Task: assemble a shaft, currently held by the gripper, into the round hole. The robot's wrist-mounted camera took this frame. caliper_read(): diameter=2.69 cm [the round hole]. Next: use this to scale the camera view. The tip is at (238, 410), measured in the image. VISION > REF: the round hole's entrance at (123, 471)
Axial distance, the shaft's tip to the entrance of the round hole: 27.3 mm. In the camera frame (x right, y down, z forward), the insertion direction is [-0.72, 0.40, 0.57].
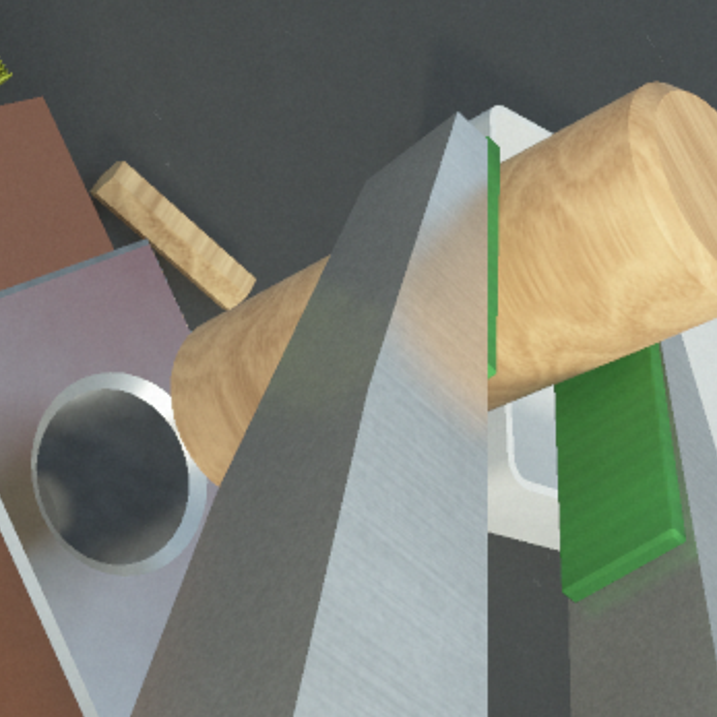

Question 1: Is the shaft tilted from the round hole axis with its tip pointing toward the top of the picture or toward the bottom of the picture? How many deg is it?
1 deg down
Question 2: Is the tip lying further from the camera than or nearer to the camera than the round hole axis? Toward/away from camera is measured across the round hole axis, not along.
Further
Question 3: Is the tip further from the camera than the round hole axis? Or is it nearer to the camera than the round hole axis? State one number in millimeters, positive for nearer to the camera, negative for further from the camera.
-1.5
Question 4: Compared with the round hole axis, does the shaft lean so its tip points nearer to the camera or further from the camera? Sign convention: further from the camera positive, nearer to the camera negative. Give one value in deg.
-2
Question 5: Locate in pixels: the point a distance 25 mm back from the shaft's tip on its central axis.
(360, 353)
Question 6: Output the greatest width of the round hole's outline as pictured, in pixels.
178
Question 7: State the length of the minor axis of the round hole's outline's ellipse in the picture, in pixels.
150
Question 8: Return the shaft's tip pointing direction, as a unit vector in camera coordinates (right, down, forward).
[-0.74, 0.42, 0.53]
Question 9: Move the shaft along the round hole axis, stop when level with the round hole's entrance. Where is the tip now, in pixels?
(128, 460)
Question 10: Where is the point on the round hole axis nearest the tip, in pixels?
(234, 421)
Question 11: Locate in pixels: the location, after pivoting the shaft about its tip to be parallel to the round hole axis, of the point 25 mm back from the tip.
(356, 357)
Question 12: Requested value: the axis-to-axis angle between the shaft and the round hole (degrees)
2
